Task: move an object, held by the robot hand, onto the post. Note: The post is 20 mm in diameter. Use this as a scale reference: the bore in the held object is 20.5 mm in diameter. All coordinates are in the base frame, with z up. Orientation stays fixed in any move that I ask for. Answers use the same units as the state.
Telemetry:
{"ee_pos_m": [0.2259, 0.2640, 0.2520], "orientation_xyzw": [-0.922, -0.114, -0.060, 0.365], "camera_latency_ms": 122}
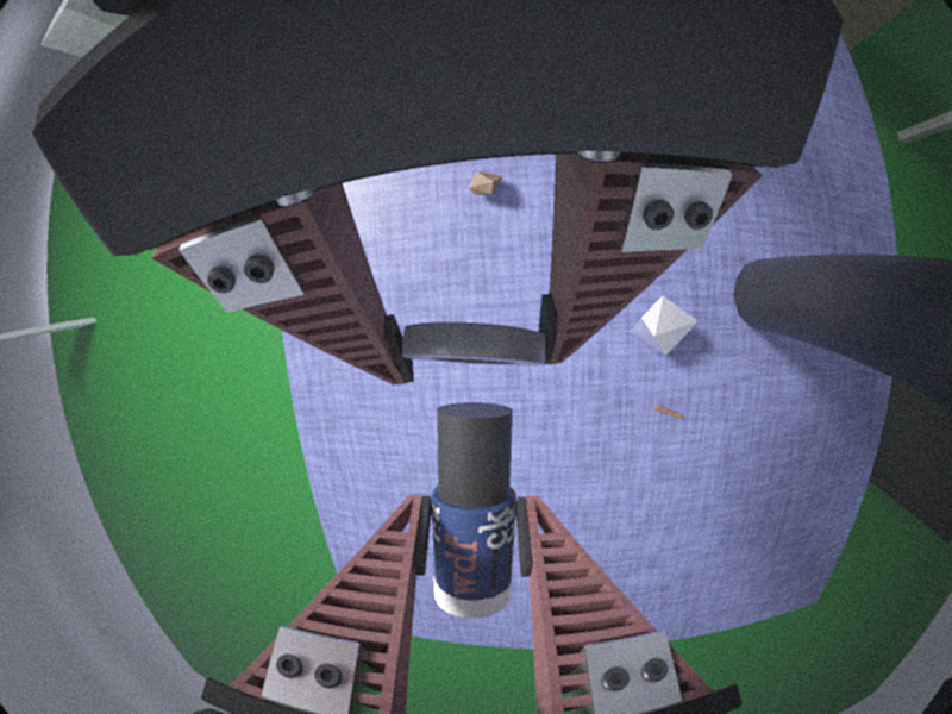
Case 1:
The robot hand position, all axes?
[0.2259, 0.2640, 0.2520]
